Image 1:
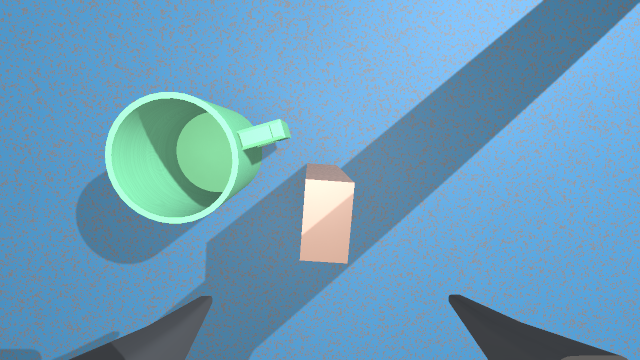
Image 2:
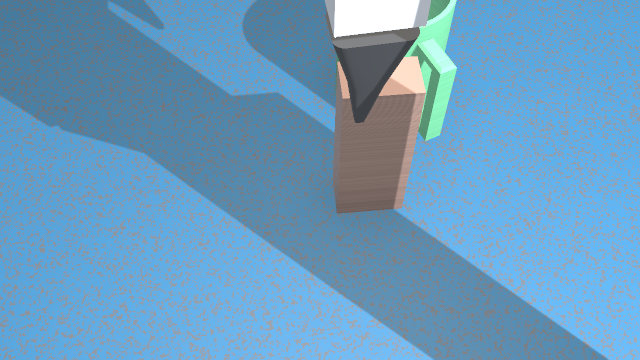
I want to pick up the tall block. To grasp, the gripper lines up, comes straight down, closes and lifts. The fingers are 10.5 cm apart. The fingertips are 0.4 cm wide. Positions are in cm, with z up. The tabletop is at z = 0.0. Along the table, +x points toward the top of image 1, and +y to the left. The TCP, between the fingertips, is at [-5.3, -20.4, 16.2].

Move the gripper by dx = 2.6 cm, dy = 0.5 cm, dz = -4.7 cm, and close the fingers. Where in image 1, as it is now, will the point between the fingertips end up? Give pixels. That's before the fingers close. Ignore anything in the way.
[318, 217]

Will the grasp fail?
No

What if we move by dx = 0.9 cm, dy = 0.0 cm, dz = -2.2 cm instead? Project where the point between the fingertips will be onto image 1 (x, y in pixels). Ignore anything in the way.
[329, 263]

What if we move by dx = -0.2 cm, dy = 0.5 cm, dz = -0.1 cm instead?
[321, 303]

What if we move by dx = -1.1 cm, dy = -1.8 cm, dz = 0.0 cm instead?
[372, 322]

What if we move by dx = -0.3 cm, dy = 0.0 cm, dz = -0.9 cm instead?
[330, 296]
